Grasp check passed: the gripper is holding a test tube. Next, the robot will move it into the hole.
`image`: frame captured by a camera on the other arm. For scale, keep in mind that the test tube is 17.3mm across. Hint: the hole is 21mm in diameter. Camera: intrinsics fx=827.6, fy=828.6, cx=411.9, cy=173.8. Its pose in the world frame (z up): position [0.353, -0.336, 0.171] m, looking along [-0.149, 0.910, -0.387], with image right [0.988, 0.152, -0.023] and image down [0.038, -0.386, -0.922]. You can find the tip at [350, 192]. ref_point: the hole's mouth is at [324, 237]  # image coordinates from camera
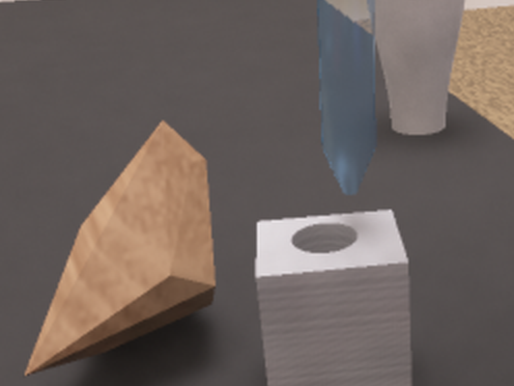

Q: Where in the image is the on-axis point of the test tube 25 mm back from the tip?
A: [348, 118]
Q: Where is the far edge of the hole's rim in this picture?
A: [324, 223]
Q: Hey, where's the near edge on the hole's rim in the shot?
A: [325, 253]
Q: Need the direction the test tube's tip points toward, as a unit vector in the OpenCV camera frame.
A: [0.00, 0.95, 0.30]
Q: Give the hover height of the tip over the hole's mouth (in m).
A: 0.0089
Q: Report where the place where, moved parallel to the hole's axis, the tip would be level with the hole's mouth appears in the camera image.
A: [351, 217]
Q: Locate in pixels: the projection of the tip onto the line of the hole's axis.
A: [322, 211]
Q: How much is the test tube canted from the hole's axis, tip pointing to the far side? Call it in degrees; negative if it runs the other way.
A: -5.3
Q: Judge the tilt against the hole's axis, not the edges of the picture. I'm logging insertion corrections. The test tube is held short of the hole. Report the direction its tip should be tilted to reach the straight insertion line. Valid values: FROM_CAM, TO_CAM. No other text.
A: FROM_CAM
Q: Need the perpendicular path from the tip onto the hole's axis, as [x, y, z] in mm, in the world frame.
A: [-5.3, -15.1, 0.0]
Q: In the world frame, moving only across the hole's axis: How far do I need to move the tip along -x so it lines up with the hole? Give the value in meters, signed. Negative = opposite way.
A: 0.0053
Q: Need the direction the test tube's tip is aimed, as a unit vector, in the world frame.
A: [-0.01, -0.10, -1.00]
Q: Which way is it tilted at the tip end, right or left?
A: left
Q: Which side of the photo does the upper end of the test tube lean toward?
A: The right.
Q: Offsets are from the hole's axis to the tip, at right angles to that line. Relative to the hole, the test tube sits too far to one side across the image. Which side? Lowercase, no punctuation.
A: right
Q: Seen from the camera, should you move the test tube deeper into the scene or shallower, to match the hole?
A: Shallower
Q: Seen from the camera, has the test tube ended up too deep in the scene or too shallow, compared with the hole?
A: Too deep
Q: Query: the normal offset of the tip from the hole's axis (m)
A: 0.0160
